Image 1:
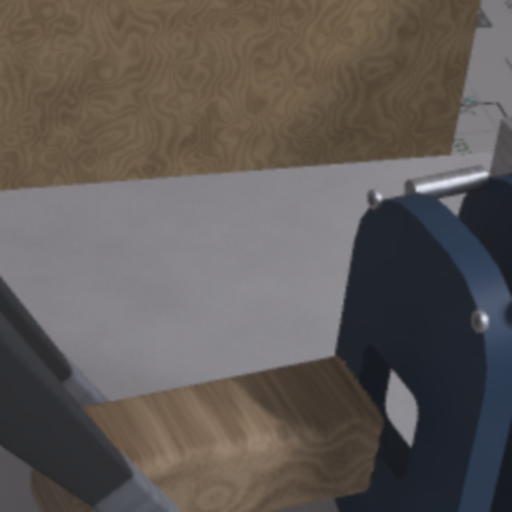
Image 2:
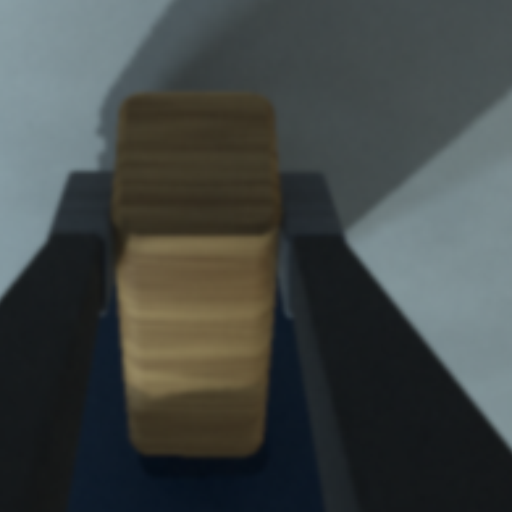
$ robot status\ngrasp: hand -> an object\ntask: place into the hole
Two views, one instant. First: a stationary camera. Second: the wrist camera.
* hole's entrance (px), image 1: (384, 412)
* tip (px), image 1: (354, 422)
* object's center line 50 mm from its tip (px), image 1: (128, 470)
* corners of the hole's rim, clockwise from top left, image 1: (366, 337), (419, 404), (403, 486), (352, 419)
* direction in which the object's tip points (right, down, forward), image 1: [0.93, -0.18, 0.31]
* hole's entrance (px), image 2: (202, 406)
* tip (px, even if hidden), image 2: (196, 387)
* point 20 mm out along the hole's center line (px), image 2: (200, 349)
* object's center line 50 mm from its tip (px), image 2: (196, 223)
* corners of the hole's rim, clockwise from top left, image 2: (140, 344), (261, 341), (270, 475), (138, 478)
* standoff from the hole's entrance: 7.6 mm
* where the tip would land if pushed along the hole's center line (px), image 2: (197, 407)
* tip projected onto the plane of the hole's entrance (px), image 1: (387, 414)

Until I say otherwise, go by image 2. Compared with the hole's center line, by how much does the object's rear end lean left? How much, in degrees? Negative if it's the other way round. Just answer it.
-1

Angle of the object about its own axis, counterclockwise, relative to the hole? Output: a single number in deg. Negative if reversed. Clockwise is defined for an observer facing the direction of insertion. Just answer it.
-1

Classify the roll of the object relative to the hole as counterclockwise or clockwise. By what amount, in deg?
clockwise, 1°

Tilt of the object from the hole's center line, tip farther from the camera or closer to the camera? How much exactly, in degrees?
farther, 1°

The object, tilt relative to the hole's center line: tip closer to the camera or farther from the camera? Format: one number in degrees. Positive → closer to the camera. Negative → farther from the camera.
-1
